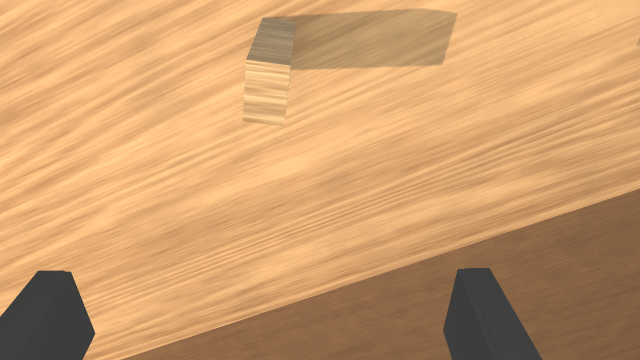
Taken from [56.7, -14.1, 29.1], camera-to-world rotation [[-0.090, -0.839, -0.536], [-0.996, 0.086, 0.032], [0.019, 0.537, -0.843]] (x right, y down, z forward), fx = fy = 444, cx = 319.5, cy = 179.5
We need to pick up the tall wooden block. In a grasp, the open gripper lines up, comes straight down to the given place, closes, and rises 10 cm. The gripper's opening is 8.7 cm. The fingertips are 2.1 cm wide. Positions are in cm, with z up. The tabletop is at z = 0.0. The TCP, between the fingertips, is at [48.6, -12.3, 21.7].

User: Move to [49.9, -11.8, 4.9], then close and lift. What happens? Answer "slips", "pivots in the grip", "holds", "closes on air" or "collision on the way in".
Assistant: holds

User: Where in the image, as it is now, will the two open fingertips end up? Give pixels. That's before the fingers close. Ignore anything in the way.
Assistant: [199, 48] and [359, 49]

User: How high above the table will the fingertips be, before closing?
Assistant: 4.9 cm

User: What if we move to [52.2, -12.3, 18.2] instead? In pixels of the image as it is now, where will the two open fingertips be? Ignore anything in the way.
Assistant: [89, 105] and [423, 105]

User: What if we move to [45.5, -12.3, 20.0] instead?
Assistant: [146, 331] and [428, 329]

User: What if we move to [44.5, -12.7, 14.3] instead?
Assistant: [203, 235] and [406, 234]

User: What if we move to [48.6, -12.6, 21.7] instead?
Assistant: [97, 302] and [462, 299]

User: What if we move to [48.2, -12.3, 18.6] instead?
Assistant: [133, 234] and [421, 233]
